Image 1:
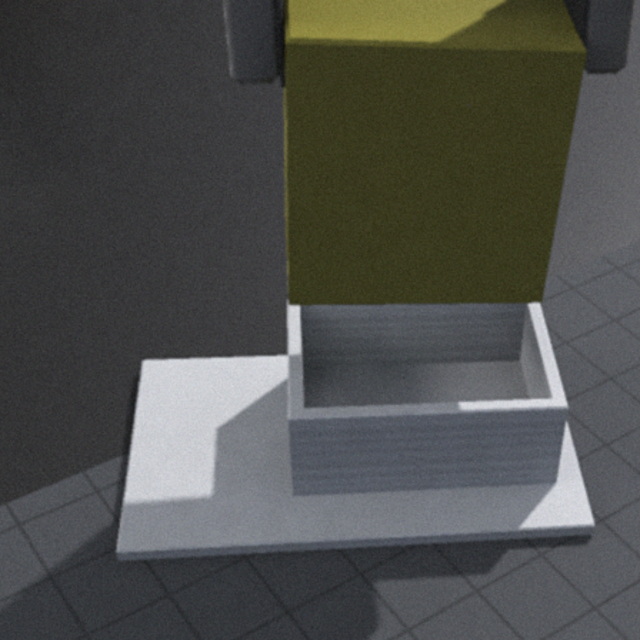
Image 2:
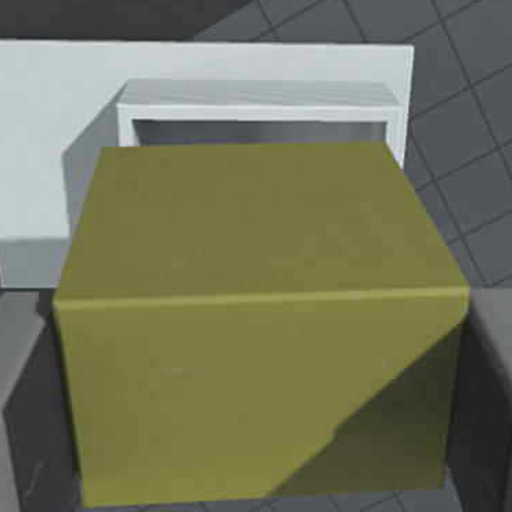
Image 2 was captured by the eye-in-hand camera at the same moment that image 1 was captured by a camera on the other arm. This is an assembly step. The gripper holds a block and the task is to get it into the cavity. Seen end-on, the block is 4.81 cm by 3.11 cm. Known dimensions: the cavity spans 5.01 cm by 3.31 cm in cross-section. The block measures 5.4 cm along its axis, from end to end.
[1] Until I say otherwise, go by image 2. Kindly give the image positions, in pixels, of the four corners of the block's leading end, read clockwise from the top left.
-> (106, 149), (380, 143), (370, 293), (122, 302)
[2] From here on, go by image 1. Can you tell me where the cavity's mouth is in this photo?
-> (421, 350)
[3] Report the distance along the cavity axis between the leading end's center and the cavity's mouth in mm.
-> 22 mm
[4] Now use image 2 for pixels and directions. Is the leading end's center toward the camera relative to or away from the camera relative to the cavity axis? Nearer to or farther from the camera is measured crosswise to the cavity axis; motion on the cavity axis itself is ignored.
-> Toward
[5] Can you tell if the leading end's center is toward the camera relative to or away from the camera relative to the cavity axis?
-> Toward
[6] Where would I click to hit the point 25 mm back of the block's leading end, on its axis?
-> (253, 293)
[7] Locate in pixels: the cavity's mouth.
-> (259, 199)
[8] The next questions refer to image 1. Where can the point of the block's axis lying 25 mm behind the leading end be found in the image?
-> (417, 148)
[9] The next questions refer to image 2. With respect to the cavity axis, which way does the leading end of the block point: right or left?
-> Left
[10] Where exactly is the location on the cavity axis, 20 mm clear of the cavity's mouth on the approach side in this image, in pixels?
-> (262, 238)
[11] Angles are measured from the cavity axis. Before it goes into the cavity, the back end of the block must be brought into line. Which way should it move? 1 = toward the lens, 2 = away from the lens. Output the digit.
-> 1
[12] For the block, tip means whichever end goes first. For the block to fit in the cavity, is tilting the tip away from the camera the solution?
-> Yes
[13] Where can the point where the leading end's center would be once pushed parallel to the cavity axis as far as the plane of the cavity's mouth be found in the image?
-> (245, 184)
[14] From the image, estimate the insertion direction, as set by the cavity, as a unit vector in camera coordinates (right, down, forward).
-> [-0.05, -0.46, 0.89]
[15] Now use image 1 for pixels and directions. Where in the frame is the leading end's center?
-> (409, 257)
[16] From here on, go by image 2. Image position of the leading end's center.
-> (246, 225)
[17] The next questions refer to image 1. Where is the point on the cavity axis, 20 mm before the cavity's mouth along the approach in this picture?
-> (424, 272)
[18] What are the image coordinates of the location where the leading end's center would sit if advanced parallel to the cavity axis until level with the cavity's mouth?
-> (406, 340)
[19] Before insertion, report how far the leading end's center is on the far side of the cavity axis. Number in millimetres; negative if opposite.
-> +3
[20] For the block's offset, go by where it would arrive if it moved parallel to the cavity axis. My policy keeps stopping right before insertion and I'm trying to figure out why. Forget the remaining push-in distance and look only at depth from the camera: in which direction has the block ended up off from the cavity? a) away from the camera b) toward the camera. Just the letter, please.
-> a
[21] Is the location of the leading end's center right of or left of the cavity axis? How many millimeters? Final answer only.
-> 3 mm left
